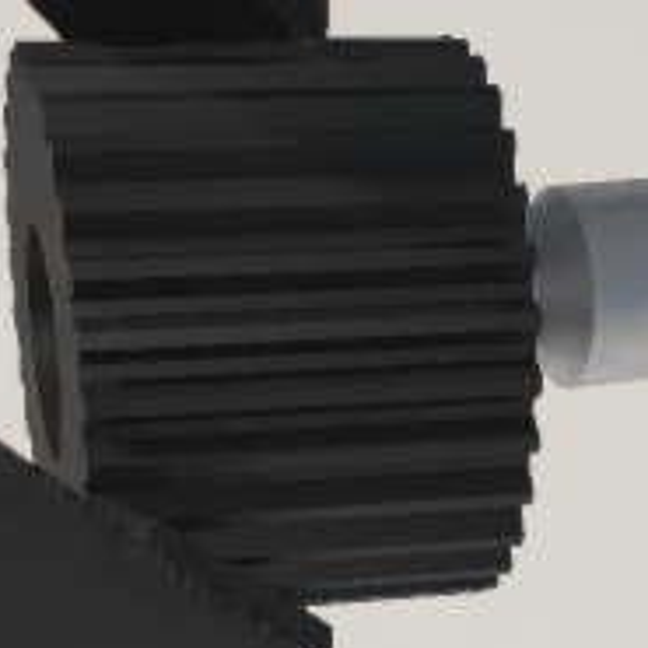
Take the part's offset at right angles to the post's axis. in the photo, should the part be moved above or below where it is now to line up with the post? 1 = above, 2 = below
1

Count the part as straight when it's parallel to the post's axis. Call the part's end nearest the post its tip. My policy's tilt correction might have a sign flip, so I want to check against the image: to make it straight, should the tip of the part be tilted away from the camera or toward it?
The tip should be tilted away from the camera.

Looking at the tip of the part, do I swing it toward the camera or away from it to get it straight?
Away

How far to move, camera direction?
3 mm away from the camera.

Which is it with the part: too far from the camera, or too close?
Too close to the camera, 3 mm.

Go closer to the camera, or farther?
Farther.

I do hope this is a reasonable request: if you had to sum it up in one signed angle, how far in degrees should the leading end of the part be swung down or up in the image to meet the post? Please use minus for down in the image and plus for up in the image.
+3°

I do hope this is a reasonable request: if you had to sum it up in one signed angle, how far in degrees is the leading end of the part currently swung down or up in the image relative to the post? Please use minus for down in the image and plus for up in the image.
-3°
